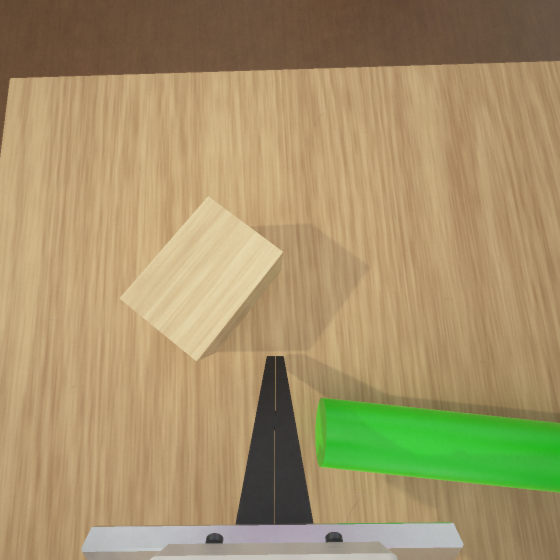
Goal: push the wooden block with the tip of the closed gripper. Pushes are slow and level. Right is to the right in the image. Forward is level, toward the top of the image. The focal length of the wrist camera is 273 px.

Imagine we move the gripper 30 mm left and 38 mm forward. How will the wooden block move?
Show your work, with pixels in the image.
The push goes from [275, 360] to [226, 295].
In the image, it goes mostly up.
The center of mass is at [213, 282]. Projected to the push's height, it's at [219, 286].
The push's line passes through the center of mass.
Pushing up, through the center of mass, slides it with almost no turn.
Answer: It slides along with almost no turn.
